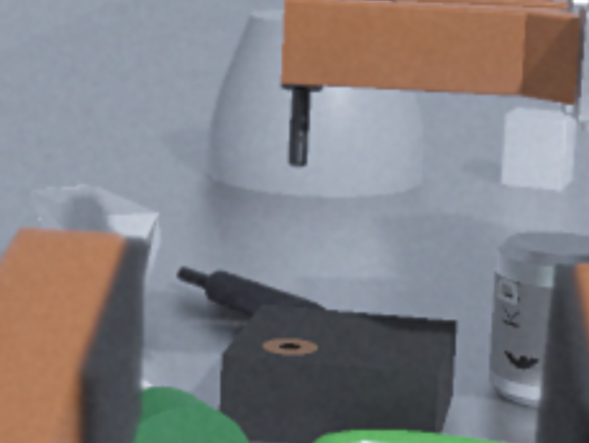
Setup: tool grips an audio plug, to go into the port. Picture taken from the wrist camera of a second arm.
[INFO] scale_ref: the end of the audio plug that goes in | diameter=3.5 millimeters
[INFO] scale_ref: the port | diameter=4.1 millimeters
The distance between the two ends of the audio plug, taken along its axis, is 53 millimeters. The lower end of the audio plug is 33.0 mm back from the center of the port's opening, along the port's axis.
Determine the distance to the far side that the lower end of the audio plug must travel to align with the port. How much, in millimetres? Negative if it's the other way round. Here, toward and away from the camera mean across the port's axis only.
0.6

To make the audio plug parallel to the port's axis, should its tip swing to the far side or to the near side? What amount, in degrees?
Can't tell exactly from this view: somewhere between 13° to the far side and 41° to the far side. A closer look or another angle would help.

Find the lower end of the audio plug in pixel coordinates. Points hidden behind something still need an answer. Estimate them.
x=297, y=166

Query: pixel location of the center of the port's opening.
x=290, y=346

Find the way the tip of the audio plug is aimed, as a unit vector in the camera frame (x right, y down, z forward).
[-0.05, 0.98, -0.17]

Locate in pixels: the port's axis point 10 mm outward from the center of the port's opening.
x=292, y=292

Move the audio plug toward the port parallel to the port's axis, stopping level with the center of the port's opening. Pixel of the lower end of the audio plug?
x=289, y=347

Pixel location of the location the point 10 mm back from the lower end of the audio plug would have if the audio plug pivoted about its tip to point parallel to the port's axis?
x=299, y=110
